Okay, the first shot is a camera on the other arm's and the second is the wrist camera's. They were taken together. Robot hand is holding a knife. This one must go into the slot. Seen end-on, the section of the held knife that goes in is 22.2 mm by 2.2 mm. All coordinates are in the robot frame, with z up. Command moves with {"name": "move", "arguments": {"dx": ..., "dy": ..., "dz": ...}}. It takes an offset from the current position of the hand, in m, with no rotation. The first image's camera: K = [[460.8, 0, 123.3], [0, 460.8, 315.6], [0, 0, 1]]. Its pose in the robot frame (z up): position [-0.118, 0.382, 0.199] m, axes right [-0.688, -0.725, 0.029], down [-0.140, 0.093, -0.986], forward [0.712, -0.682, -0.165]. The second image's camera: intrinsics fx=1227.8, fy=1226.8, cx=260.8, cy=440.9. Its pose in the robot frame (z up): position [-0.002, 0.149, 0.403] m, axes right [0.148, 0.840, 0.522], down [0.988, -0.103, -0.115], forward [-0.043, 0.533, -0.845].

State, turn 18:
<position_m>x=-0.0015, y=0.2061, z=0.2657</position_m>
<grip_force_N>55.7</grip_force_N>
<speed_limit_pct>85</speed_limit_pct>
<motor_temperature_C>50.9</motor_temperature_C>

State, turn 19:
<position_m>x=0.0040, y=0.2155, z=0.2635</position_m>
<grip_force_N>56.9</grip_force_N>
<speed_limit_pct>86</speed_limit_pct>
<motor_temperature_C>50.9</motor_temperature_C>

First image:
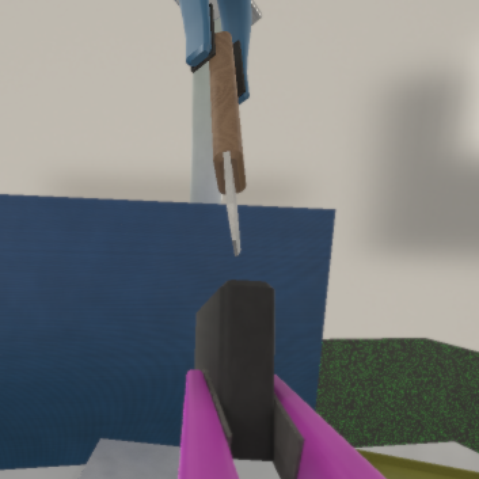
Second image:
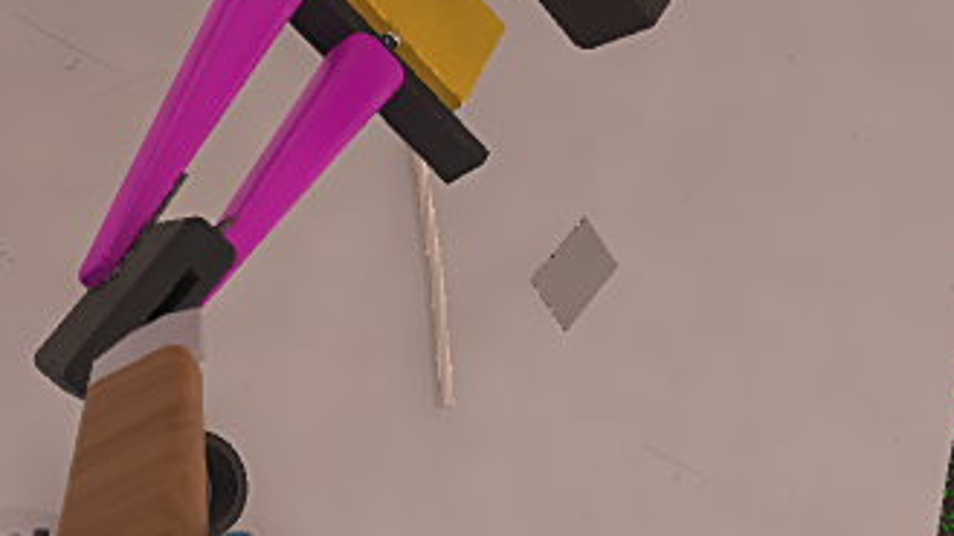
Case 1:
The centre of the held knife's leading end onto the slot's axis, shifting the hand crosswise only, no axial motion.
{"name": "move", "arguments": {"dx": -0.0007, "dy": 0.0058, "dz": 0.0017}}

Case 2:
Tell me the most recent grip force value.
56.9 N
